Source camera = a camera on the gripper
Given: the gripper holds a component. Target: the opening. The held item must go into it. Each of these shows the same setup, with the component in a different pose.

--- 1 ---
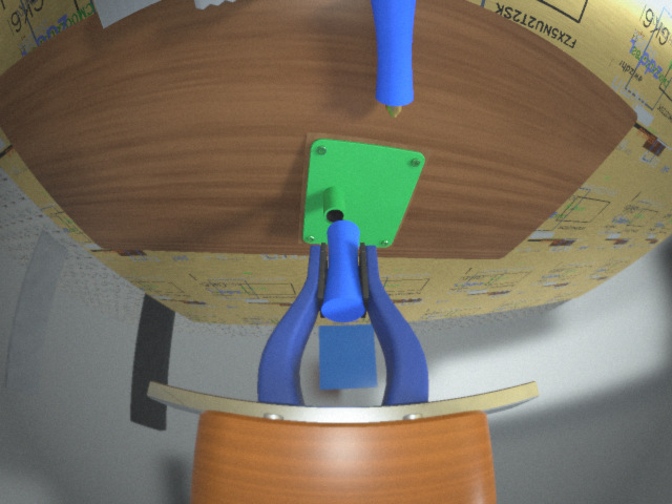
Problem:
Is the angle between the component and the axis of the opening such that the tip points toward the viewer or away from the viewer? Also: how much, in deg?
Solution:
7° away
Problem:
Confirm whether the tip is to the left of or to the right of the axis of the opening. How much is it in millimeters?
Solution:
4 mm right
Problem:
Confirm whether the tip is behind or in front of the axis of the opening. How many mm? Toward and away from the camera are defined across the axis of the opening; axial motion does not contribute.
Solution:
2 mm behind
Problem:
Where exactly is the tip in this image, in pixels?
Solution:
(343, 221)

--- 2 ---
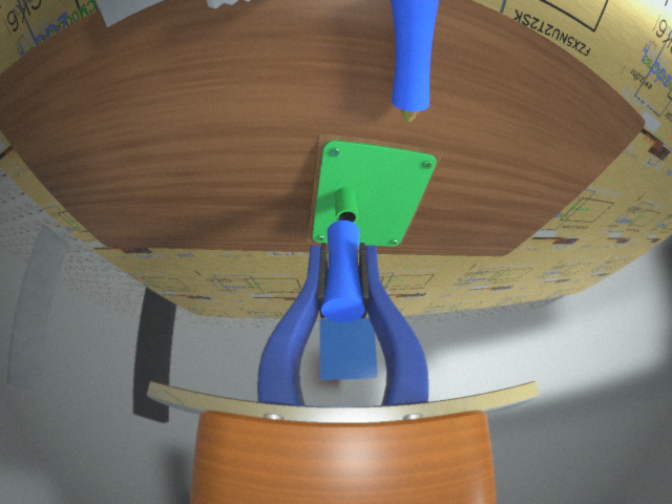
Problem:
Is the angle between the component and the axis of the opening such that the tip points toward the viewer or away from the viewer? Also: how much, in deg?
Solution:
9° away
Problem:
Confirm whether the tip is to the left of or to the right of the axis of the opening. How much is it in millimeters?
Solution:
2 mm left
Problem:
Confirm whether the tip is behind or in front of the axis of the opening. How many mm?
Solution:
1 mm behind
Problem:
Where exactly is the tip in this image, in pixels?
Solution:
(343, 221)

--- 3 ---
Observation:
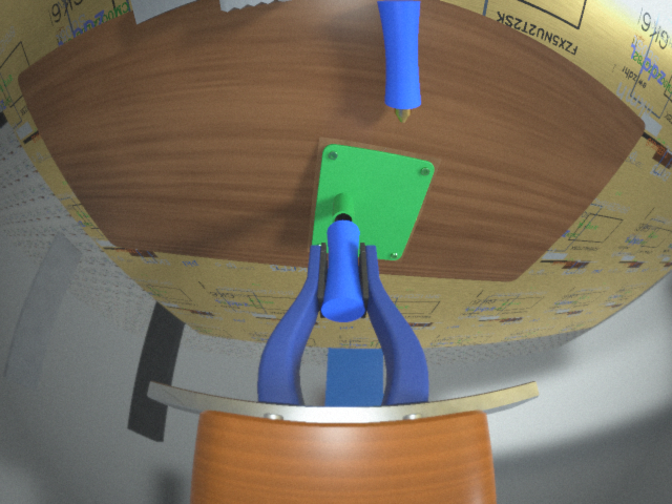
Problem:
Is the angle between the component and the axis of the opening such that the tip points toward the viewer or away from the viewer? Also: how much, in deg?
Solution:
0°
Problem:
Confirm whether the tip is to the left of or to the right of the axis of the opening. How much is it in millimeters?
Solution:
0 mm
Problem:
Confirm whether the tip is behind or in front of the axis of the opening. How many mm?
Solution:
0 mm
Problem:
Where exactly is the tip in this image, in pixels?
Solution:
(343, 221)

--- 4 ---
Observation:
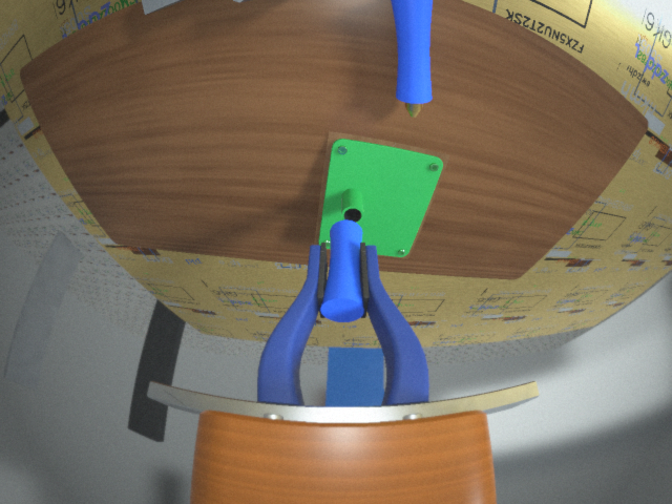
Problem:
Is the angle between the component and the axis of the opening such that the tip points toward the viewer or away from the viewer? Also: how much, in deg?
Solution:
0°
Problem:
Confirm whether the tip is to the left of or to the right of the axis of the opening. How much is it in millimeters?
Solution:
3 mm left
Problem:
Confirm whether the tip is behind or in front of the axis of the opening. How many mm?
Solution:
2 mm behind
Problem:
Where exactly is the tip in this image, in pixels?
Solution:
(346, 221)

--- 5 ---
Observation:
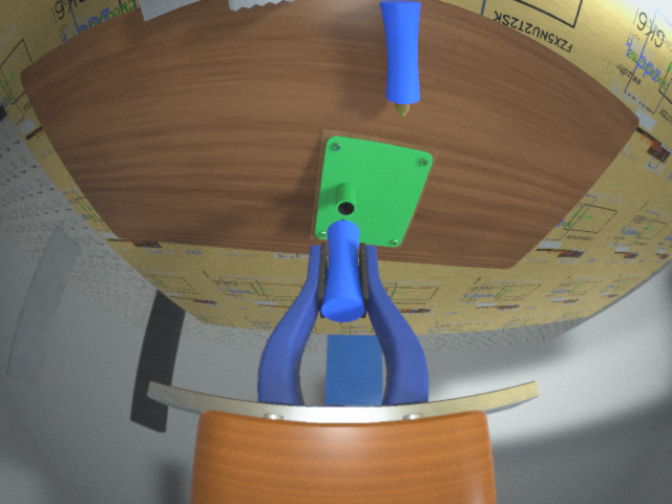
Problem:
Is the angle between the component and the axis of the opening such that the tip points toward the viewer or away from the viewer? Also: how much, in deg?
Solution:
3° away
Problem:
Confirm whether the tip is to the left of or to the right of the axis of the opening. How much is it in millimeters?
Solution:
2 mm left
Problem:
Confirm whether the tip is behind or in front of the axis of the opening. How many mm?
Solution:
0 mm
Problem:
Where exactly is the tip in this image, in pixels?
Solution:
(343, 221)

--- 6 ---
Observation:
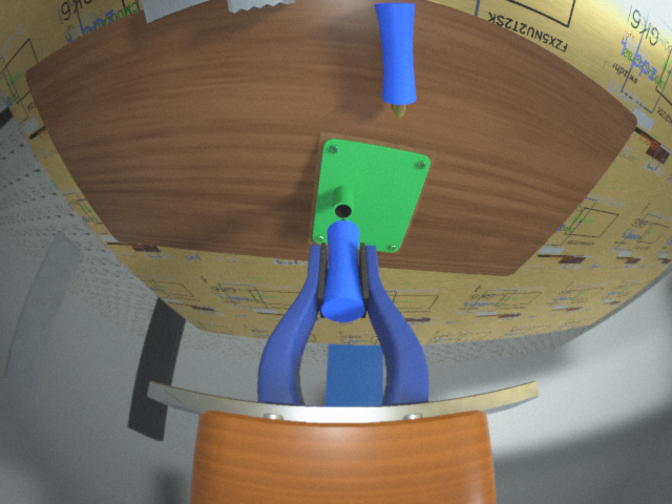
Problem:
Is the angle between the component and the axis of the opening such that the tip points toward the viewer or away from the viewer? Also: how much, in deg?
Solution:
0°
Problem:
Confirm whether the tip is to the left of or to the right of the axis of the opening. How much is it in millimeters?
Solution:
0 mm
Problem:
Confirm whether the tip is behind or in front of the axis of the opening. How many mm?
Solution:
0 mm
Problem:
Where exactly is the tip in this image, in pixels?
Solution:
(343, 221)

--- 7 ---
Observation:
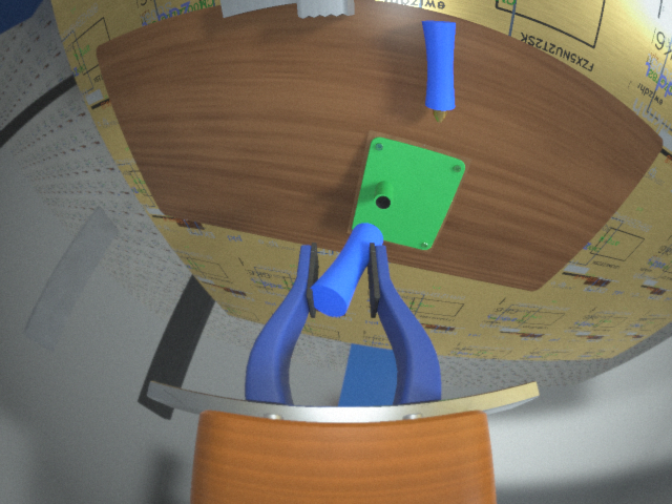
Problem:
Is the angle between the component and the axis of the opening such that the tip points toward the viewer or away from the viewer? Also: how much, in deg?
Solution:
3° away
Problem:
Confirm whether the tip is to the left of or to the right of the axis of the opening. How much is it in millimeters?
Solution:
4 mm left
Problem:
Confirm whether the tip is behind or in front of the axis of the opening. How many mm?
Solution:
0 mm
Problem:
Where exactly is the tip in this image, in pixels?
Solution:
(373, 227)

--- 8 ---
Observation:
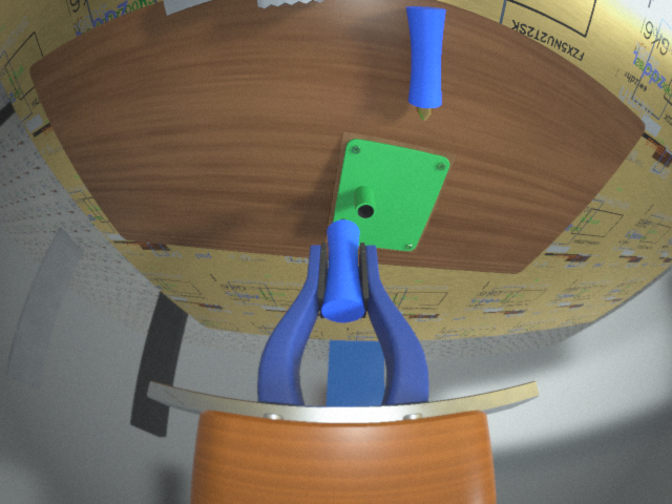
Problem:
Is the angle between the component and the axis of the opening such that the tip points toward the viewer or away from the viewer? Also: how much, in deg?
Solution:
0°
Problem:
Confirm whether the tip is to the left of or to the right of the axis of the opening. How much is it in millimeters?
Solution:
12 mm left
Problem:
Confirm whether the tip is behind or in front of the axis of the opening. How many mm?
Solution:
2 mm in front
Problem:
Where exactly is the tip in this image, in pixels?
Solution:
(343, 220)
